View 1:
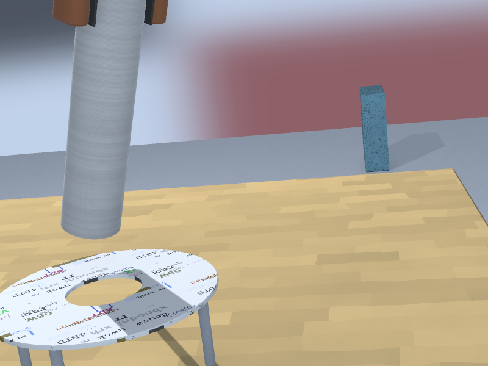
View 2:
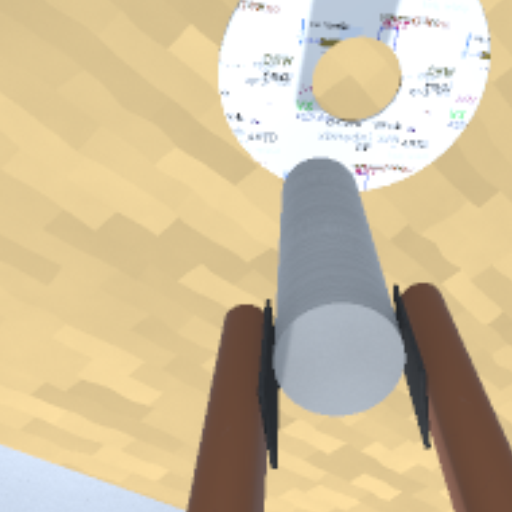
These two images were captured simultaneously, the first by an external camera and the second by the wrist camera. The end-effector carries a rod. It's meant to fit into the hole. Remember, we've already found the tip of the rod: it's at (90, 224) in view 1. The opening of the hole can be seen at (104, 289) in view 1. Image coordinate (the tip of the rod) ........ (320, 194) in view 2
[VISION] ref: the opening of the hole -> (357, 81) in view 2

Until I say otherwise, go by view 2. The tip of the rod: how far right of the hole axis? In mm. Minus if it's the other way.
-27.7
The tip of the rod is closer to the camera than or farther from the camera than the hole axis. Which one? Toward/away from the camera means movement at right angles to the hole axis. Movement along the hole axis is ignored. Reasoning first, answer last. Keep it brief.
View 2: tip at (320, 194), hole at (357, 81)
View 1: tip at (90, 224), hole at (104, 289)
Let g be the gap along the axis, d the offset away from view 2's camera, and s the offset to the right in view 2
s ≈ -27.7 mm
In view 2 it looks 33.3 mm out along the axis: 0.47 g + 0.88 d + 0.1 s = 33.3
In view 1 it looks 33.4 mm out along the axis: 0.93 g + 0.26 d - 0.25 s = 33.4
Solving: g = 20.0 mm, d = 30.3 mm
Final answer: Farther
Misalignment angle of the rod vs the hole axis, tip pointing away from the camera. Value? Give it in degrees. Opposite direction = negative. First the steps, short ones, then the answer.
If it were straight, the rod would be seen about 36° from end-on
It's seen about 18° from end-on
Its tail end leans 36 - 18 = 18° closer to the camera, so its tip points farther from the camera
Final answer: 18
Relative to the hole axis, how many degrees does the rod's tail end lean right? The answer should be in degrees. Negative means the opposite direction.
-1
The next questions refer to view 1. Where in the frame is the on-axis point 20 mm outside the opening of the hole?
(97, 248)
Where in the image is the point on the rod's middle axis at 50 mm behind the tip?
(99, 133)
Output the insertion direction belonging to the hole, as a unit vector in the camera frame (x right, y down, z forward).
[0.11, 0.96, 0.26]
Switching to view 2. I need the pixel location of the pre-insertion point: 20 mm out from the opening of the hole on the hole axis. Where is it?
(368, 106)
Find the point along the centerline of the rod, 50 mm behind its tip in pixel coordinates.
(325, 243)
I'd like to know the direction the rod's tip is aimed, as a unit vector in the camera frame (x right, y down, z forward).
[-0.08, -0.38, 0.92]
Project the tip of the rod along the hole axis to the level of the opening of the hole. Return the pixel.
(313, 167)
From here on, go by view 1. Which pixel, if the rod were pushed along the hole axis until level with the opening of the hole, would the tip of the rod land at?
(96, 260)
